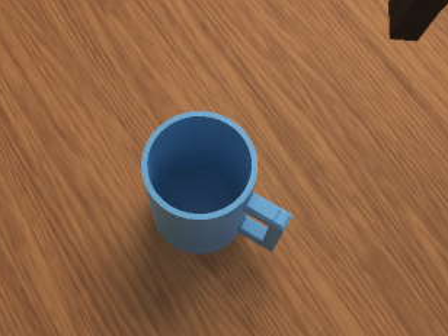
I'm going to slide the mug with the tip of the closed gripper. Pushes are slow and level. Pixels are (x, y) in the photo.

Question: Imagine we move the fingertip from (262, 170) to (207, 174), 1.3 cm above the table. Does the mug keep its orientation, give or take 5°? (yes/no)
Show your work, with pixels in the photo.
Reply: In the photo, it goes mostly left.
The center of mass is at (207, 195). Projected to the push's height, it's at (207, 207).
The push's line passes above the center of mass.
Pushing left, above the center of mass, turns it counterclockwise.
Answer: no
